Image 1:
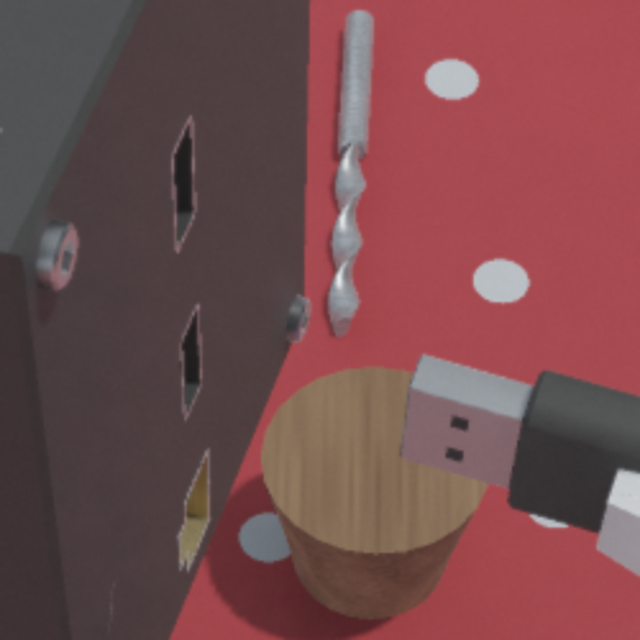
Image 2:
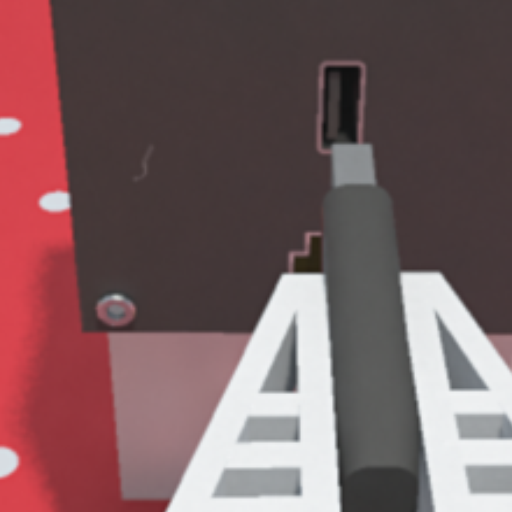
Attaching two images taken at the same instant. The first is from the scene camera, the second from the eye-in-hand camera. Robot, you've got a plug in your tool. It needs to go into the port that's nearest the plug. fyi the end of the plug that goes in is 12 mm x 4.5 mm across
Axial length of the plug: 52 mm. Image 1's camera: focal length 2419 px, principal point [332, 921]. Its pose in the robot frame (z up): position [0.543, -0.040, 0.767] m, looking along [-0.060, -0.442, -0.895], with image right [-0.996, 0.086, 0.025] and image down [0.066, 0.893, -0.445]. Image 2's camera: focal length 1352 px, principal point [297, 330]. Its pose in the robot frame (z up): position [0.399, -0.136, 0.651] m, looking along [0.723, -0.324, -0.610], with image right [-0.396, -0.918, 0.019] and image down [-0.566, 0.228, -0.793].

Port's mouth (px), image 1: [191, 363]
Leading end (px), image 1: [409, 406]
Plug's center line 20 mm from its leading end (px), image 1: [599, 461]
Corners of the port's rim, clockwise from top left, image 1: [197, 306], [200, 384], [185, 418], [181, 341]
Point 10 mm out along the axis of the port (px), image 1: [282, 388]
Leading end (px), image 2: [350, 188]
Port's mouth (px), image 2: [340, 108]
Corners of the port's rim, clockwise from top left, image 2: [323, 64], [361, 65], [357, 150], [320, 150]
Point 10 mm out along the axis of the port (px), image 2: [344, 147]
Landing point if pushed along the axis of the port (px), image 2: [341, 91]
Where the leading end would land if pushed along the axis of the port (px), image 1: [190, 347]
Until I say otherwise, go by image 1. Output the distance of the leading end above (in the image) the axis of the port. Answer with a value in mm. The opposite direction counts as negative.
1.5
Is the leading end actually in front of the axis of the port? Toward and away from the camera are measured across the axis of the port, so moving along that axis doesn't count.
Yes
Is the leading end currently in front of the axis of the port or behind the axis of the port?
In front
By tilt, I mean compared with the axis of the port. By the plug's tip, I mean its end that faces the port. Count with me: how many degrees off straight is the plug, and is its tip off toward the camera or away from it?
2 degrees, toward the camera.
